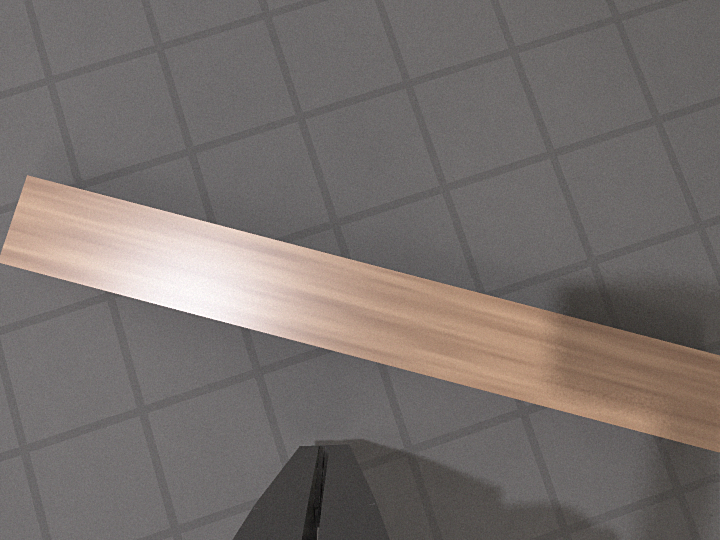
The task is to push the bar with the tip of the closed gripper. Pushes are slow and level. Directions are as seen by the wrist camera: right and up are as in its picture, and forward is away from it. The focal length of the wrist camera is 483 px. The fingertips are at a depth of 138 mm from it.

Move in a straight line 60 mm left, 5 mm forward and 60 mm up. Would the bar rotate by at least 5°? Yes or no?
Yes
